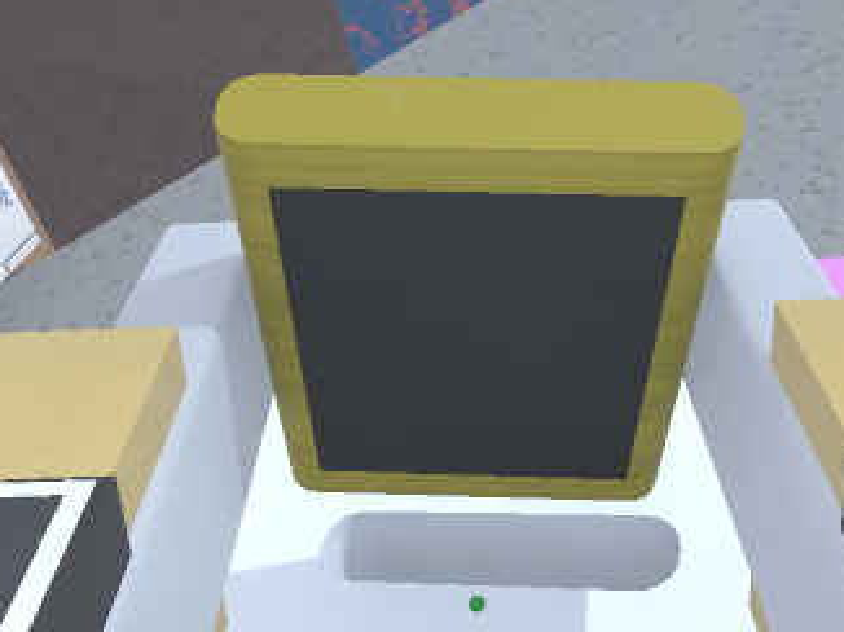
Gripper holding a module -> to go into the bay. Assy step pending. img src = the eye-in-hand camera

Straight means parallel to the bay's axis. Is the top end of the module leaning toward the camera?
Yes

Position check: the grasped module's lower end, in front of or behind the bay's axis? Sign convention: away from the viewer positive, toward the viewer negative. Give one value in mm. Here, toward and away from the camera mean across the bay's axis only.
+2.2

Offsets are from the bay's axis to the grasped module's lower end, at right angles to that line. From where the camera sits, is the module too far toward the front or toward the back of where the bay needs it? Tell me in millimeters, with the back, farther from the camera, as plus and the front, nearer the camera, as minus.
+2.2 mm

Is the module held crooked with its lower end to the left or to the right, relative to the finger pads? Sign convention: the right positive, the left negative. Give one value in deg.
-2

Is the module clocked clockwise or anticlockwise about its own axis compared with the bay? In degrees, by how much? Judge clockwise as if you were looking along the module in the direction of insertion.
anticlockwise, 9°

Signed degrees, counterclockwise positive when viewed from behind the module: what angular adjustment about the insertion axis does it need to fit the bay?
-9

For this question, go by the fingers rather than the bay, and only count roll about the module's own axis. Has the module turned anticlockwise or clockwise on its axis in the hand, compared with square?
clockwise
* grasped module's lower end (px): (473, 465)
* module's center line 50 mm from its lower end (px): (477, 160)
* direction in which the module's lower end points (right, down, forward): [0.01, 0.64, 0.77]
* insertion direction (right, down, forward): [0.24, 0.79, 0.57]
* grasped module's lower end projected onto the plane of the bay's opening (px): (494, 533)
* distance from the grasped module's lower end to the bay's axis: 2.4 mm
